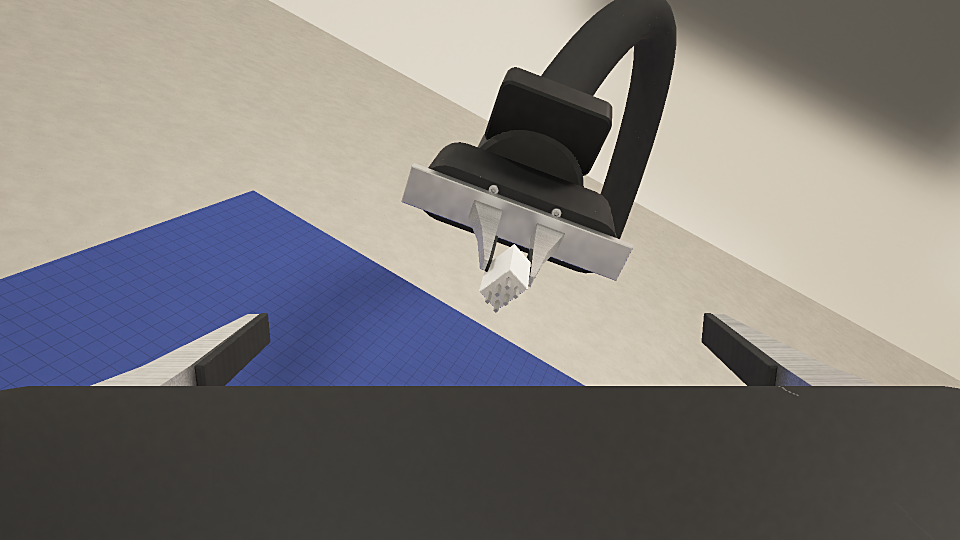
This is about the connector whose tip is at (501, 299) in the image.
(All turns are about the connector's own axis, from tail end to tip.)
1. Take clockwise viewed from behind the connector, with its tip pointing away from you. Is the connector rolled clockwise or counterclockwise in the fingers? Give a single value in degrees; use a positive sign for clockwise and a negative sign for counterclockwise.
-30
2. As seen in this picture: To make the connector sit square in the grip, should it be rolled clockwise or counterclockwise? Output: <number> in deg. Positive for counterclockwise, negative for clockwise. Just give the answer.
+30
